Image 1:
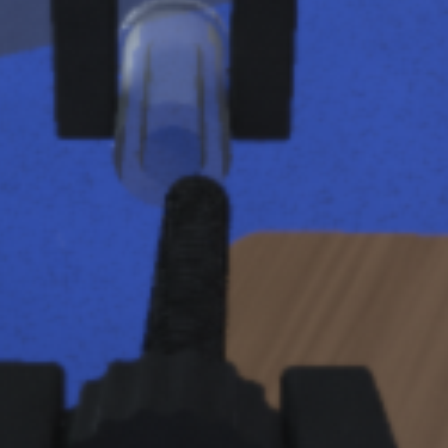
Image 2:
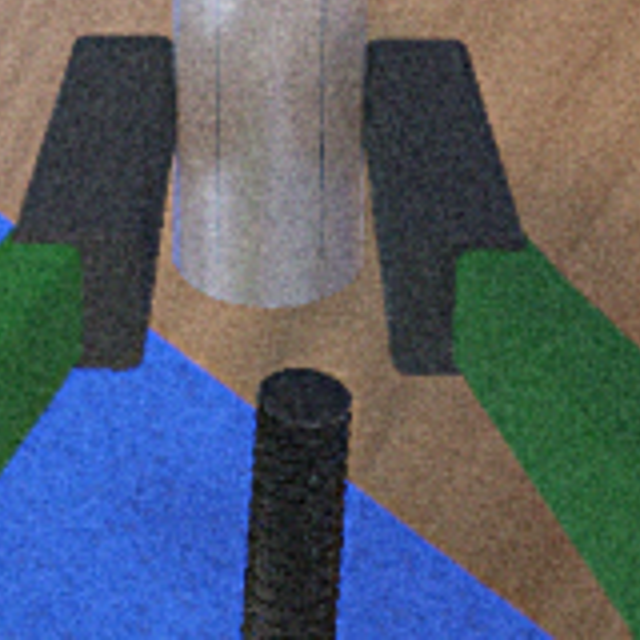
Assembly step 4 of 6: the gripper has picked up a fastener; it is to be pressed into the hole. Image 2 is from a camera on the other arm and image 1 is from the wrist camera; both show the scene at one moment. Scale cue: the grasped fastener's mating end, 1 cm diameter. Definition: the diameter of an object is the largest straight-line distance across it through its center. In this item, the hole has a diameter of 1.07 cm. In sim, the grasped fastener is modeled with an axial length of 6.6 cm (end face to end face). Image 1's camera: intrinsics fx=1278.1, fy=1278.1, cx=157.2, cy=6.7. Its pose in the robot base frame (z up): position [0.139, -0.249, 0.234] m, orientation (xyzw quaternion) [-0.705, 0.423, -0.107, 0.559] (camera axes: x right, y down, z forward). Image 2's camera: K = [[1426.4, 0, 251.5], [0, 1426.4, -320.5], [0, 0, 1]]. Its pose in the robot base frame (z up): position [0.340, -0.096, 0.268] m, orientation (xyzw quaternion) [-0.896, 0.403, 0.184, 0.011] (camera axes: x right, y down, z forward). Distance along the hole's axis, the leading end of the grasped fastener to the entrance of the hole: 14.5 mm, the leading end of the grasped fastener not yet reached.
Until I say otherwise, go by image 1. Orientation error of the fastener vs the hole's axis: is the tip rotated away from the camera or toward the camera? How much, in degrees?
away, 3 deg
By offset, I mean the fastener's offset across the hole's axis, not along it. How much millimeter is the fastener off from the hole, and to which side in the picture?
3.7 mm to the right
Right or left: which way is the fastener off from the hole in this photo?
It's off to the right.
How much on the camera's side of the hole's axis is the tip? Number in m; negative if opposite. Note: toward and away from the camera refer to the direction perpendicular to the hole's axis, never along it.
-0.0001
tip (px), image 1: x=197, y=203
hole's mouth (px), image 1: x=172, y=156
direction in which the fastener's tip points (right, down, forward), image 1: [0.07, -0.31, 0.95]
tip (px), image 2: x=304, y=392
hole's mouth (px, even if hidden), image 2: x=268, y=255
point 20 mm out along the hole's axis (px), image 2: x=267, y=442
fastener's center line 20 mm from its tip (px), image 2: x=292, y=581
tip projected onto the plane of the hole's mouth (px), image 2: x=306, y=255
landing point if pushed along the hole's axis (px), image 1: x=196, y=157
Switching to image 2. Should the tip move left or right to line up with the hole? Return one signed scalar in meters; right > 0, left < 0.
-0.0037
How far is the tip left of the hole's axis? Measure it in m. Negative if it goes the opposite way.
-0.0037
